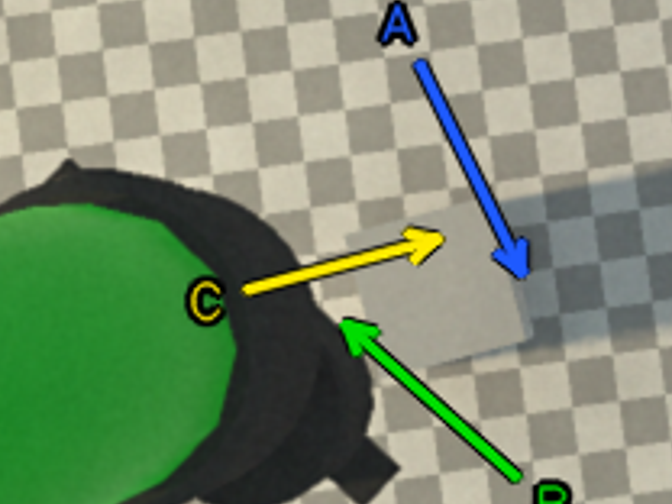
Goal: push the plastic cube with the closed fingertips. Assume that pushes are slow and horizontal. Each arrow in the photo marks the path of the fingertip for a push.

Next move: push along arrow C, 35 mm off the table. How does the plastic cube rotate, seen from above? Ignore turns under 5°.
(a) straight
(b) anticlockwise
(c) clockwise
c
